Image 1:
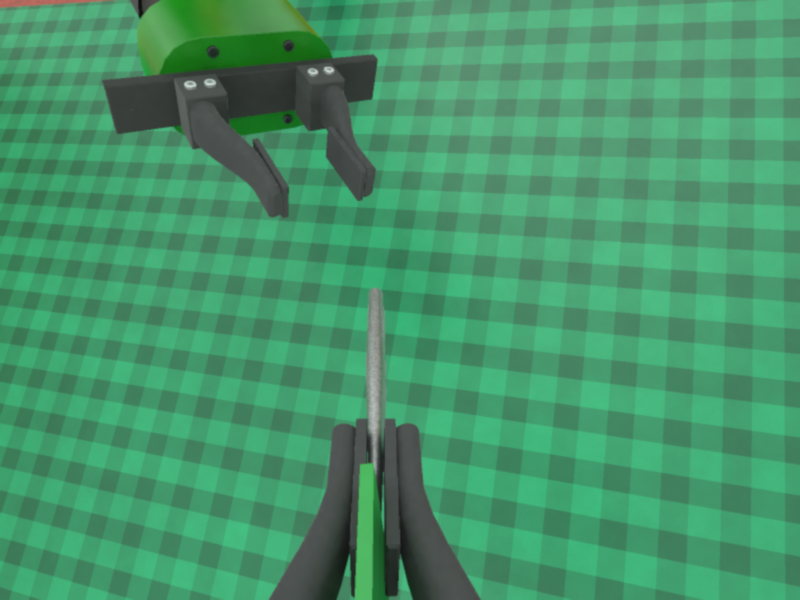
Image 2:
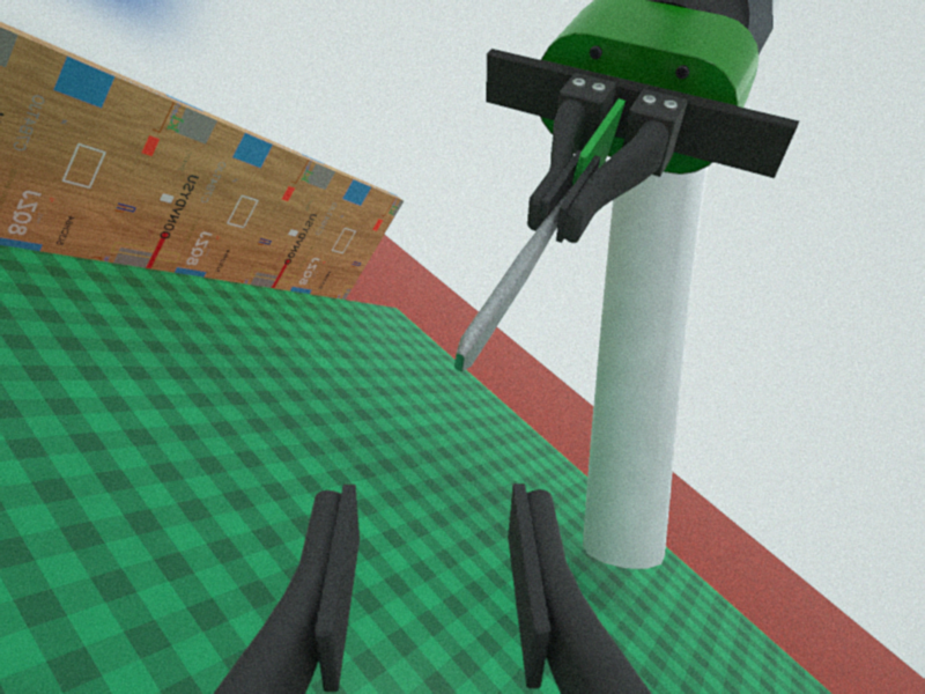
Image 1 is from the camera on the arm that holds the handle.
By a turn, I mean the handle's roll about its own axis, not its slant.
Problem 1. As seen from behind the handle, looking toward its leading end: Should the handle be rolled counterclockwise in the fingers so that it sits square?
no
